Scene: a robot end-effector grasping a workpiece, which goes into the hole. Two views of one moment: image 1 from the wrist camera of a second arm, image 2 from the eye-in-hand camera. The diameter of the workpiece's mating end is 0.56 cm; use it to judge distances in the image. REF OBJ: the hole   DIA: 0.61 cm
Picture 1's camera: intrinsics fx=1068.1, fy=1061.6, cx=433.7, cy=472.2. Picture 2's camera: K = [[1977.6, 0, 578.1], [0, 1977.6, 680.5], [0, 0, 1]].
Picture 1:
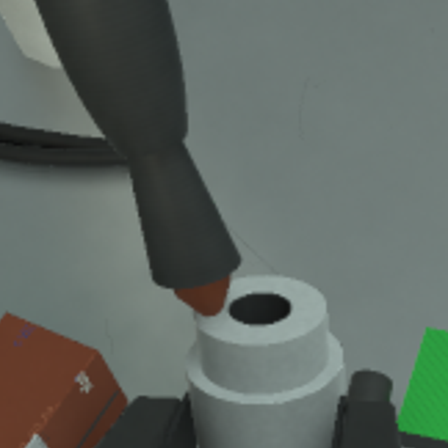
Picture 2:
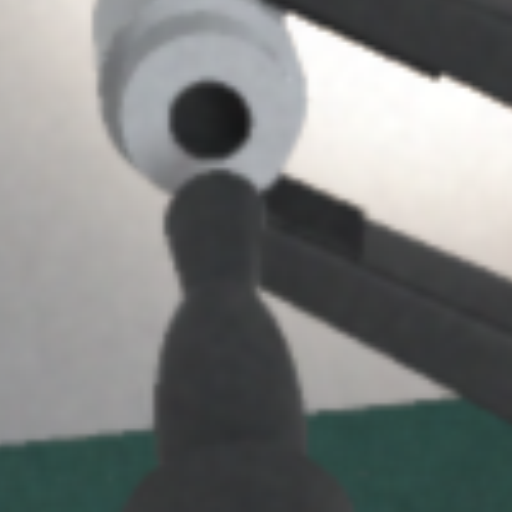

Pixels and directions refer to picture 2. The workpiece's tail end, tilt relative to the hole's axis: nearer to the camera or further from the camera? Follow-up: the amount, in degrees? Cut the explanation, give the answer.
10 deg further

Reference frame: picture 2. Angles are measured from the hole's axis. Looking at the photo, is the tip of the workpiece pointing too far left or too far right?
It's pointing too far right.

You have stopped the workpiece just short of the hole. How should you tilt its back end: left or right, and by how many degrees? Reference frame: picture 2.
Right, 4°

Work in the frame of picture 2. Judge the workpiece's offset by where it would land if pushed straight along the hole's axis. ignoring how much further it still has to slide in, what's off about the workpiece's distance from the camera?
it's too far

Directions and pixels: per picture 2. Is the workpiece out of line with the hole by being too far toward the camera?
No

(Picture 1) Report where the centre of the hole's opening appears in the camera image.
[260, 308]

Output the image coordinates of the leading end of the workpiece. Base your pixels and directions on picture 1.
[211, 310]

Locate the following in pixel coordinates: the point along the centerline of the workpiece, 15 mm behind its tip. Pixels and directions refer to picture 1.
[162, 170]

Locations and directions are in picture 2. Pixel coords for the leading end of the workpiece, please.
[212, 186]

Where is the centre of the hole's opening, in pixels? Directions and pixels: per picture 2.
[210, 121]

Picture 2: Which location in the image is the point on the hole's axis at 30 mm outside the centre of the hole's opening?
[245, 273]

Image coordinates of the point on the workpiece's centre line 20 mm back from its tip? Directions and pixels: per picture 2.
[223, 335]

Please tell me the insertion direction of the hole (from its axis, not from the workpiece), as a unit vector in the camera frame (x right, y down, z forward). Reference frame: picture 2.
[-0.22, -0.55, 0.80]

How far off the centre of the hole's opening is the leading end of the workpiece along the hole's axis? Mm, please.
0.8 mm

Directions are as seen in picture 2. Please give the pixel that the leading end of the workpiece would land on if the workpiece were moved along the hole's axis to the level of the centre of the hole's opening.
[211, 182]

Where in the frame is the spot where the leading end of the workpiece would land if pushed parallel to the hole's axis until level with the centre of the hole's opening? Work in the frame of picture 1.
[212, 317]
